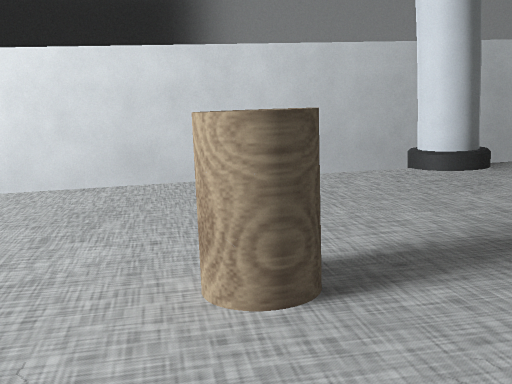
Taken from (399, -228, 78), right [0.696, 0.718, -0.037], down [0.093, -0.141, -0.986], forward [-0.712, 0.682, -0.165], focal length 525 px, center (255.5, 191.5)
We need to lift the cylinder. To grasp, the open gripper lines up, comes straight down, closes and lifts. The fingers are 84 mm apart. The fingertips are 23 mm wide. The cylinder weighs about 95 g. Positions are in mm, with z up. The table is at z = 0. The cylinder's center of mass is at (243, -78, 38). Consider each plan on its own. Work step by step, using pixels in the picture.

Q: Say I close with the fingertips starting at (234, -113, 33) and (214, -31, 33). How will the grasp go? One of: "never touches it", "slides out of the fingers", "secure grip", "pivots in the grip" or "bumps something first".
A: Open fingertips: (178, 225) and (284, 191)
Their height above the table: 33 mm
Way in: clear.
The fingers overlap it by 43 mm from their tips.
Width at the pads: 48 mm
Once gripped, the pads press on it about 15° from head-on.
Weight: about 95 g
Center of mass: (258, 201), 18 mm horizontally from the middle of where it's gripped
The pads can hold that.
Answer: secure grip

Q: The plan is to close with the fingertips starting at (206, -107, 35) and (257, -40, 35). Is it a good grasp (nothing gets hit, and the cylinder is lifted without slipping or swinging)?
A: Open fingertips: (151, 208) and (339, 197)
Their height above the table: 35 mm
Way in: clear.
The fingers overlap it by 41 mm from their tips.
Width at the pads: 50 mm
Once gripped, the pads press on it about 5° from head-on.
Weight: about 95 g
Center of mass: (258, 201), 14 mm horizontally from the middle of where it's gripped
The pads can hold that.
Answer: Yes.

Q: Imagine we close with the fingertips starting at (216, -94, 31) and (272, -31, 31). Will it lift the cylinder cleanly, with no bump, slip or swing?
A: Open fingertips: (190, 215) and (379, 207)
Their height above the table: 31 mm
Way in: clear.
The fingers overlap it by 45 mm from their tips.
Width at the pads: 50 mm
Once gripped, the pads press on it head-on.
Weight: about 95 g
Center of mass: (258, 201), 10 mm horizontally from the middle of where it's gripped
The pads can hold that.
Answer: Yes
